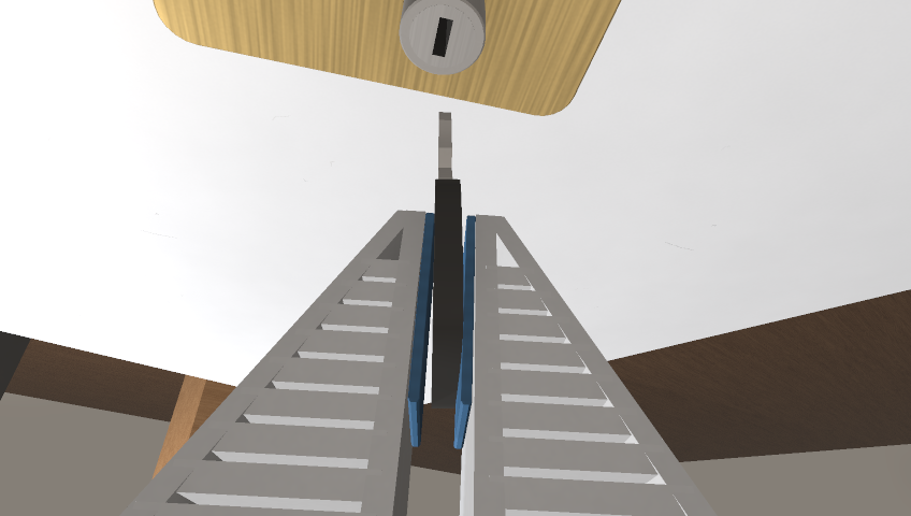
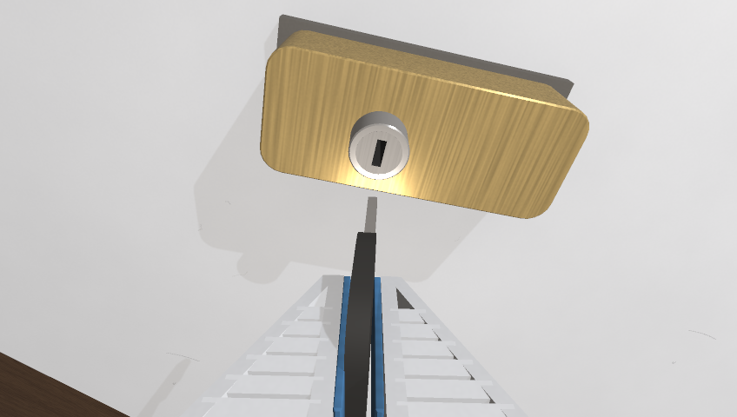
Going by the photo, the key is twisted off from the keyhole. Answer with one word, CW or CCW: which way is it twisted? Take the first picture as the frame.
CCW

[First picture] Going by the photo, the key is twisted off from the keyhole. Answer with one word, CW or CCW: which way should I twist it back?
CW

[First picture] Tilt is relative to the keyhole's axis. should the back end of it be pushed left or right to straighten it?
left

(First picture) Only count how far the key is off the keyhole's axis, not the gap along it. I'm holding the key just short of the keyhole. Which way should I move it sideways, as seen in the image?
Left.

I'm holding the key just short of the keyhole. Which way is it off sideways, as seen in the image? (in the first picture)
Right.

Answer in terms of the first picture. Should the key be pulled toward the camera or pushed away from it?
pushed

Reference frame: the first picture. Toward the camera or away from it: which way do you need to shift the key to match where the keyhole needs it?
Away
